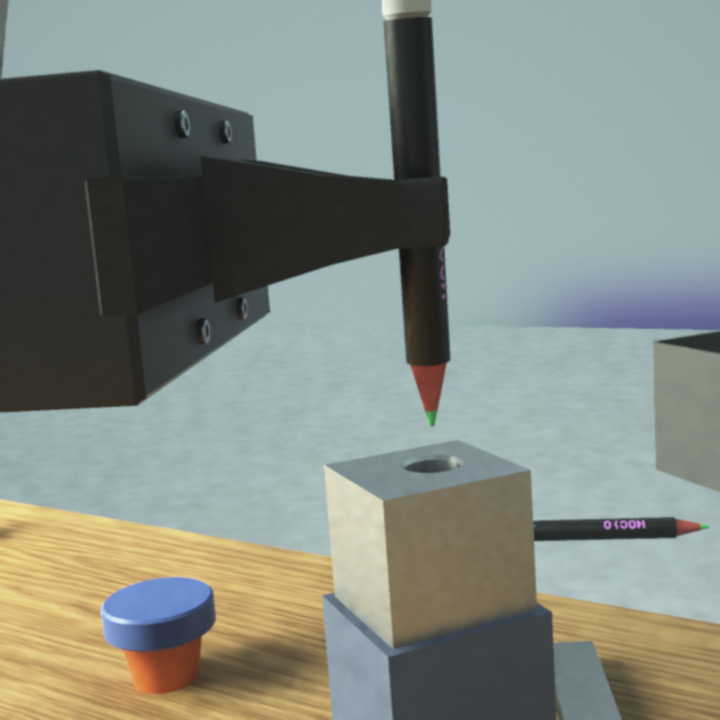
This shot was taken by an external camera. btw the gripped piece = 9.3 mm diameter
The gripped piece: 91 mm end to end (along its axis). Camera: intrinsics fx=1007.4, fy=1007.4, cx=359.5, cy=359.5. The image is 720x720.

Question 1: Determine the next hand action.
Swing the gripped piece's tail end 5° farther from the camera, pivoting on its lower end. Move the gripped piece 0.0054 m farther from the camera. Then guide it straight in.
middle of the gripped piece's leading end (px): (432, 425)
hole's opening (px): (432, 463)
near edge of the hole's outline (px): (432, 471)
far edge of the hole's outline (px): (432, 456)
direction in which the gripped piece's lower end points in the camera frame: [0.08, 0.96, 0.27]
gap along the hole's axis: 0.0098 m
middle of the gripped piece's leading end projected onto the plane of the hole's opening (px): (435, 470)
